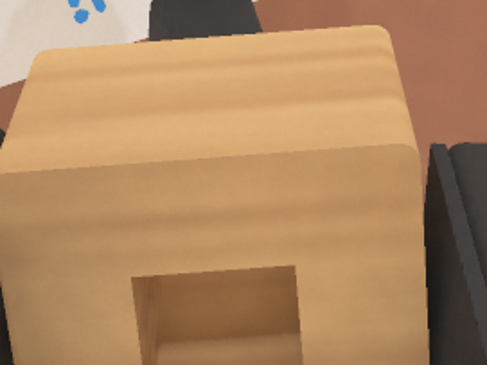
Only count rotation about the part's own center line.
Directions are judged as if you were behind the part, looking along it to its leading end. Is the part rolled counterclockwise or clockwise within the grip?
counterclockwise

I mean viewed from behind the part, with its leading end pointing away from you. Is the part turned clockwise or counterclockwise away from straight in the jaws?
counterclockwise

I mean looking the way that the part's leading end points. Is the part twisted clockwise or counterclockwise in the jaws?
counterclockwise

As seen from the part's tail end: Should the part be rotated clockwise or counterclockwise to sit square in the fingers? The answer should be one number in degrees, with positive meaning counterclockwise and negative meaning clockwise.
-7
